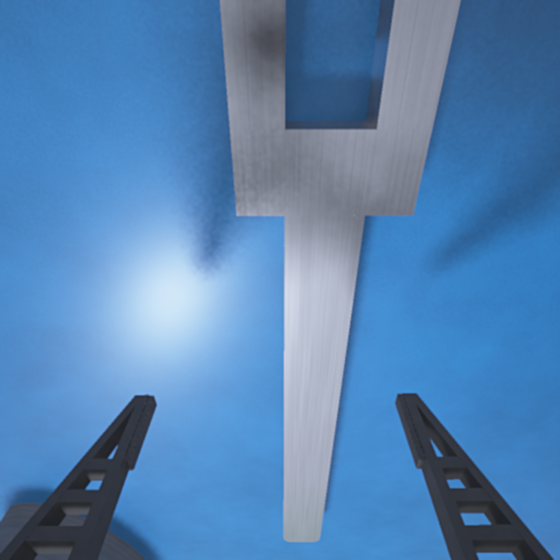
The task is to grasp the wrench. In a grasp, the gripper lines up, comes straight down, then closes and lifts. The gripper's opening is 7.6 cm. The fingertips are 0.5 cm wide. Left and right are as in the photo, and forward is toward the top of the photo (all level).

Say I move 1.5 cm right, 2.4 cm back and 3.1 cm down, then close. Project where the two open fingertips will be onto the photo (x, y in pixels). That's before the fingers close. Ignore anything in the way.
(223, 376) and (399, 375)

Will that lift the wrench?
Yes
